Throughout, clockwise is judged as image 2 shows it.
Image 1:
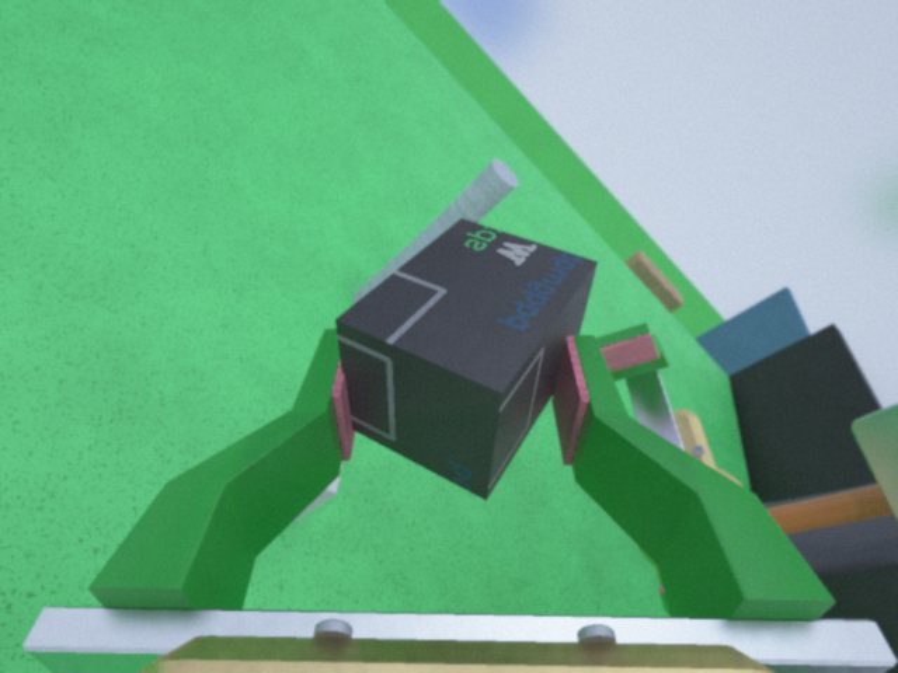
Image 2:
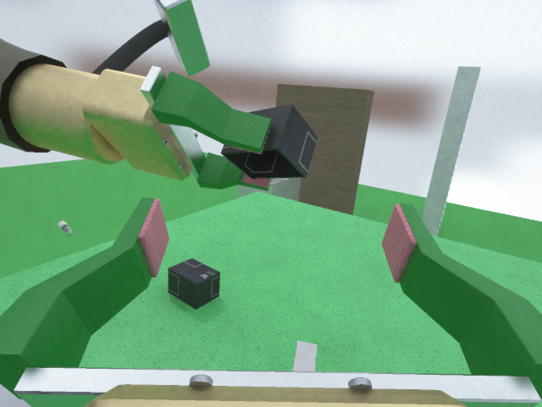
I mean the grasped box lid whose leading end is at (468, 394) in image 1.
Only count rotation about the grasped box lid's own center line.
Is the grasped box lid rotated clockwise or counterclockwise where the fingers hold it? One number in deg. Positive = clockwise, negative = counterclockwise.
-30
